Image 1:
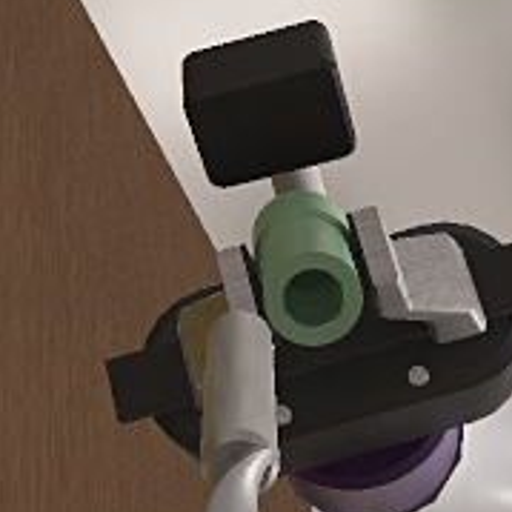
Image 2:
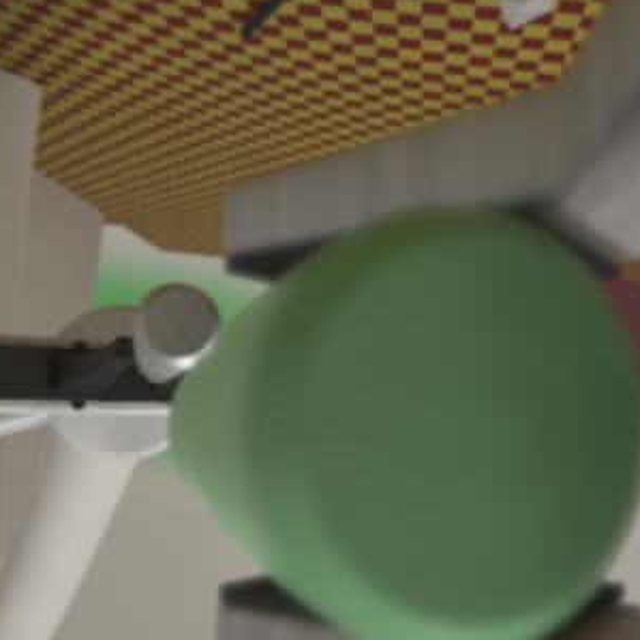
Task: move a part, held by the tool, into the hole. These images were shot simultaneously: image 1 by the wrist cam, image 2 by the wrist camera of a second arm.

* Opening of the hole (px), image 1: [313, 299]
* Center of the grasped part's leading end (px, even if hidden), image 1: [239, 338]
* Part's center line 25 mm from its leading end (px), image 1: [239, 404]
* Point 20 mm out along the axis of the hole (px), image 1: [320, 334]
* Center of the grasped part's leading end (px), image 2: [179, 324]
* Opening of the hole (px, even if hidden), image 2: [264, 427]
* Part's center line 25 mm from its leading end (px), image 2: [170, 338]
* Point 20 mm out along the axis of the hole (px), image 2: [229, 427]
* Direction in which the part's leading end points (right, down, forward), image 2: [0.31, -0.02, -0.95]
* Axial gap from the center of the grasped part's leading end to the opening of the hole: 26 mm
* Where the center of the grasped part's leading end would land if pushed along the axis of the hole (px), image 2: [210, 292]
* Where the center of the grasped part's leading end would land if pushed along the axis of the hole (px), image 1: [238, 291]
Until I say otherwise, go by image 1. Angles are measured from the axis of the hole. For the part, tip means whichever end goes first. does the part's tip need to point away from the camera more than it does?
yes
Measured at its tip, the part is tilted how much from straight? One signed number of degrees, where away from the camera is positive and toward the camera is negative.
-4°
